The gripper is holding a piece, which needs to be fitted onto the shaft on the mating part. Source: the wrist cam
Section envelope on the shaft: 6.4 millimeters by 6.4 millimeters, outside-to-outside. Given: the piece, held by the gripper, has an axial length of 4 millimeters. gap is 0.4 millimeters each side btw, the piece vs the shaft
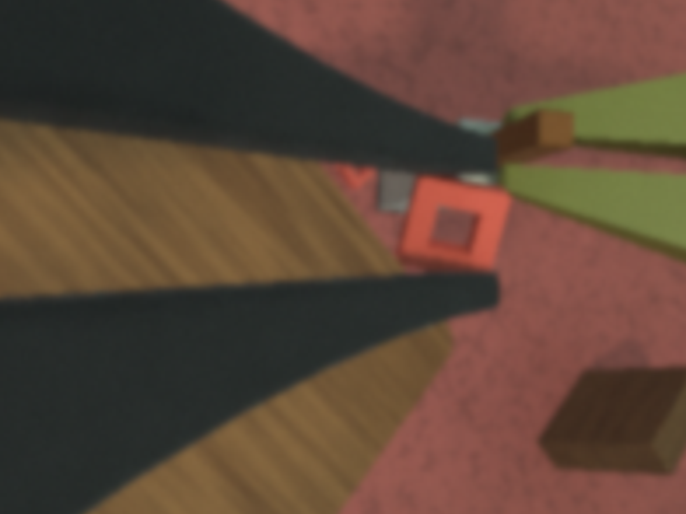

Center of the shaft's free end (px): [557, 128]
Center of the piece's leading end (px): [450, 221]
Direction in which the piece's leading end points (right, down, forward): [-0.24, -0.36, 0.90]
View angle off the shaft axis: 22°
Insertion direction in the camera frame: [-0.33, 0.01, 0.94]
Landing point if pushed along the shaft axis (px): [445, 222]
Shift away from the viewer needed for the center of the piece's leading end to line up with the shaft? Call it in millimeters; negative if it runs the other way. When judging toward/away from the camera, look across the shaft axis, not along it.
+24.3
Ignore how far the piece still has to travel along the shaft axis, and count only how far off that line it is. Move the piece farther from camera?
Yes
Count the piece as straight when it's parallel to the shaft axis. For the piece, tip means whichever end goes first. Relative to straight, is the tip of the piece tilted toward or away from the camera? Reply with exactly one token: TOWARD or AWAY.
AWAY
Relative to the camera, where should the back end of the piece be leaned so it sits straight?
Away from the camera
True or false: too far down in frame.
True
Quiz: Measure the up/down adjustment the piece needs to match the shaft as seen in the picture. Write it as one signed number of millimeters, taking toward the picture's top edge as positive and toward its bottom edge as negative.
+9.7 mm
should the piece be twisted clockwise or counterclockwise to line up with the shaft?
counterclockwise
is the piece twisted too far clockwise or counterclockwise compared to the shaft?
clockwise
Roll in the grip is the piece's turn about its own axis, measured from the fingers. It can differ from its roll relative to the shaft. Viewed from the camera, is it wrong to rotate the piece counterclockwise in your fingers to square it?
No
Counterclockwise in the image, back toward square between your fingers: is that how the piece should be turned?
Yes
